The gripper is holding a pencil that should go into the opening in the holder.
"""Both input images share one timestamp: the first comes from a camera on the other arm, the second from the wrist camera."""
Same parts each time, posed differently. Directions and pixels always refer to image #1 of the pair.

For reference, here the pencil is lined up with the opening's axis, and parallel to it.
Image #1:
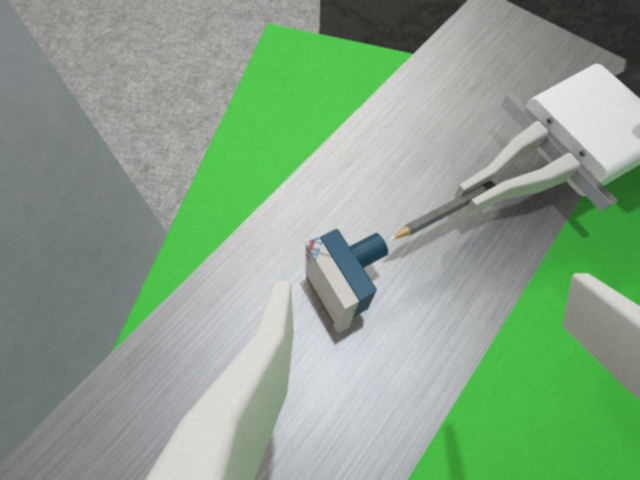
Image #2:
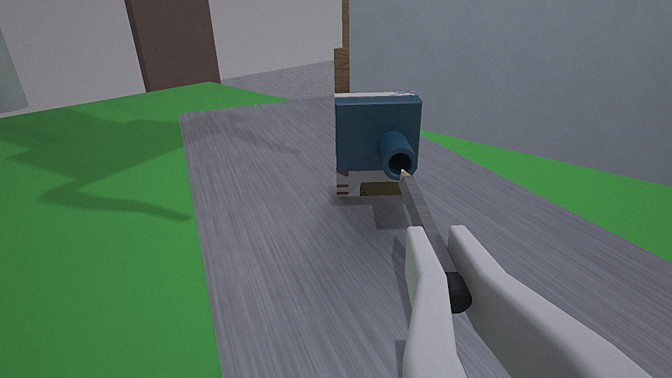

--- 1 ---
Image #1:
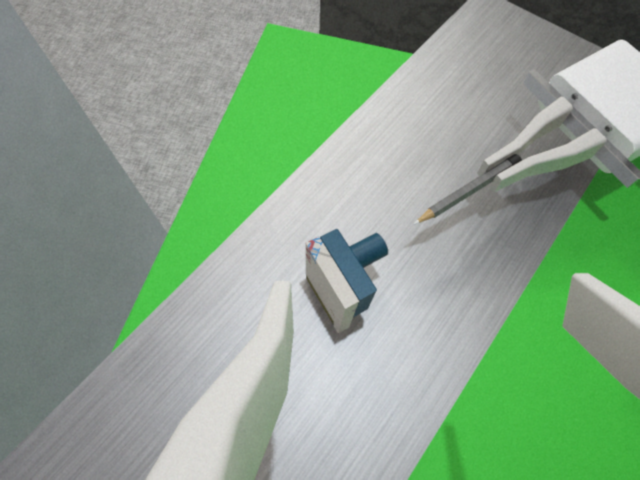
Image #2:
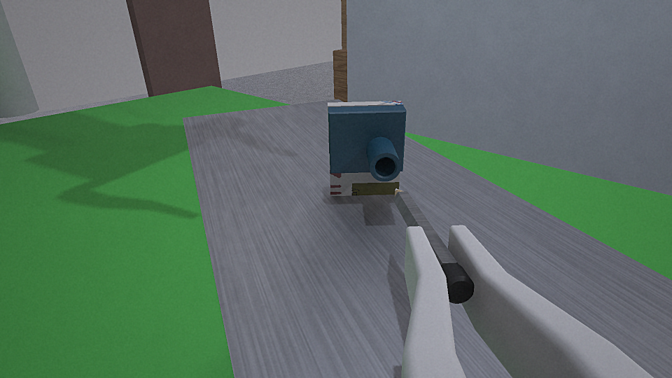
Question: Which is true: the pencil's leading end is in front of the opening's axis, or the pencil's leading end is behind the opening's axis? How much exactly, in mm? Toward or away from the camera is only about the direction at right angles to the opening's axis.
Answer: 0.3 mm behind
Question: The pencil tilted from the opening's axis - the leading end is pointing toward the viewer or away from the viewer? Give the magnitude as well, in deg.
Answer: 8 deg away
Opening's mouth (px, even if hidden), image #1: (381, 244)
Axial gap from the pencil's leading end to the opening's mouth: 28.8 mm

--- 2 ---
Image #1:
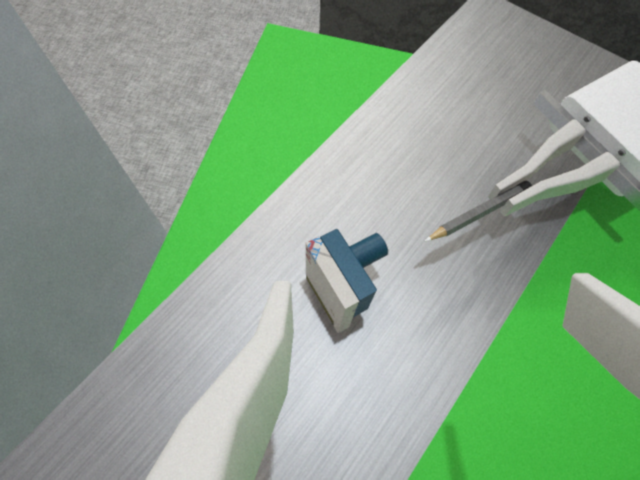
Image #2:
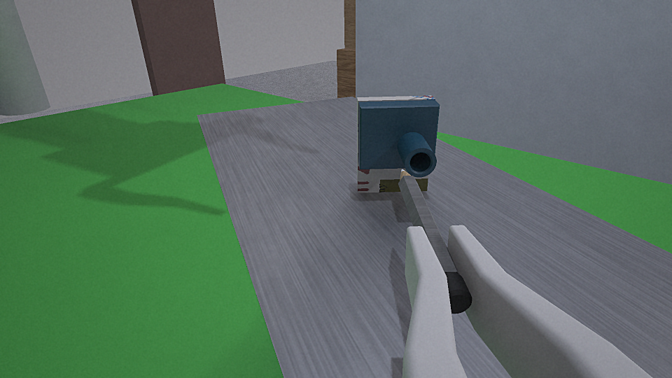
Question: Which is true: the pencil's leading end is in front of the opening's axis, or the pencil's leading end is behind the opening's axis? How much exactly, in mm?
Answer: 10.7 mm in front
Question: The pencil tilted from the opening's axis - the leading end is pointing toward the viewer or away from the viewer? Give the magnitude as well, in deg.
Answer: 0 deg
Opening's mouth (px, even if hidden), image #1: (381, 244)
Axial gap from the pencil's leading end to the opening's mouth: 24.8 mm
